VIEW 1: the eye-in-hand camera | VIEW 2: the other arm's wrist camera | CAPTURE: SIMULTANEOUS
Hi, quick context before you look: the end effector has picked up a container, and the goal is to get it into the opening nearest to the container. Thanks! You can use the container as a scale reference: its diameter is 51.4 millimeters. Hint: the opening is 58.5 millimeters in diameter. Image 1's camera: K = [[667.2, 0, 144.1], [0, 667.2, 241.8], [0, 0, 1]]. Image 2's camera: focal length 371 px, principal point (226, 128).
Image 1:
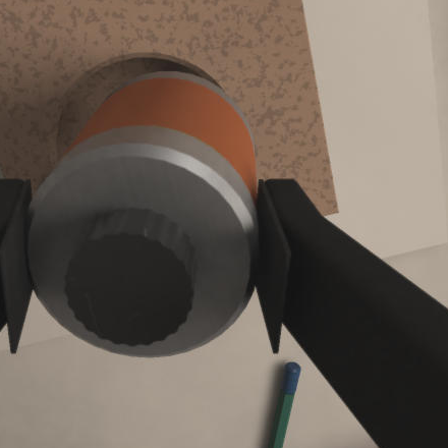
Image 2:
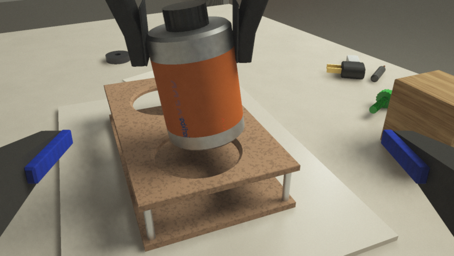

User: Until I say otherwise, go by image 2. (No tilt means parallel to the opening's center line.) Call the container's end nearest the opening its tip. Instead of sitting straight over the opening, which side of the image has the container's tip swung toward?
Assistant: Right
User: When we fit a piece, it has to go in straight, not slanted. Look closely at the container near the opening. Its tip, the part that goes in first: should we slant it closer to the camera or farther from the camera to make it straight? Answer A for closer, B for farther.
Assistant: B
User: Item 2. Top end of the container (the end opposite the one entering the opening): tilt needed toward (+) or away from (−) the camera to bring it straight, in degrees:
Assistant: 3°
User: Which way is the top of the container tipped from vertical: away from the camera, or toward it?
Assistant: away
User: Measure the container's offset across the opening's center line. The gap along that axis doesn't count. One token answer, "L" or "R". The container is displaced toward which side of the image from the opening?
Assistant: R
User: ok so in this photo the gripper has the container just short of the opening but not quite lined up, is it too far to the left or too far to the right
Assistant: too far to the right
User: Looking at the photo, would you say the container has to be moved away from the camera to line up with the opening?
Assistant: No
